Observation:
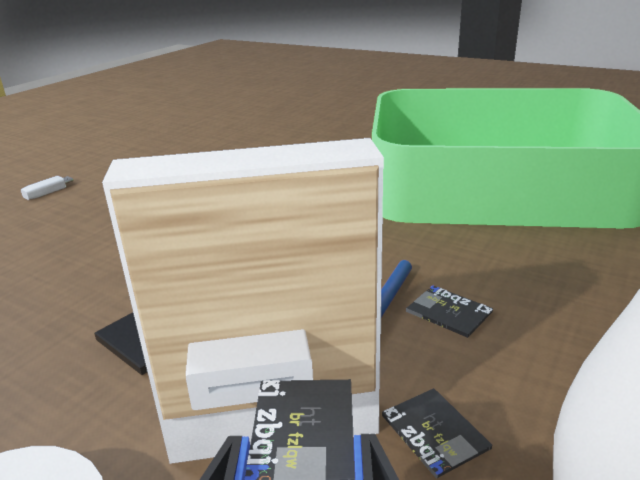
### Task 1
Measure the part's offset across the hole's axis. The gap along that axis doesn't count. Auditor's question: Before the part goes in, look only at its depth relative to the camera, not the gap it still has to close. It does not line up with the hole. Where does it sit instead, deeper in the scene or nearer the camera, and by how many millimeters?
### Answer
Nearer the camera, 7.8 mm
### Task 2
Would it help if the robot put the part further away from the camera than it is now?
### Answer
Yes
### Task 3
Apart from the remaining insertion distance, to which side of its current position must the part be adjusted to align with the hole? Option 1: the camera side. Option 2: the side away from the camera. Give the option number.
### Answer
2
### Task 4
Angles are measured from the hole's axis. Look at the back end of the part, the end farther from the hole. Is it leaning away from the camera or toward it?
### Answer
Toward it
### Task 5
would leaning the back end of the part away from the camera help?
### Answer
yes
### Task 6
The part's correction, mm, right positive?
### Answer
-14.9 mm
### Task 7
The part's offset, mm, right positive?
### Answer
14.9 mm
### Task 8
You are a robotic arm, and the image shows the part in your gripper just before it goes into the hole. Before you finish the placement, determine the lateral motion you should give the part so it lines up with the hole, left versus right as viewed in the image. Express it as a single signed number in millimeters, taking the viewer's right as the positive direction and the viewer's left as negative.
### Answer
-14.9 mm
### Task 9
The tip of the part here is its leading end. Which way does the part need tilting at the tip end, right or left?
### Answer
Left
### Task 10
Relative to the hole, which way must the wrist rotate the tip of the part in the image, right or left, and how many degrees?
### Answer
Left, 9 degrees
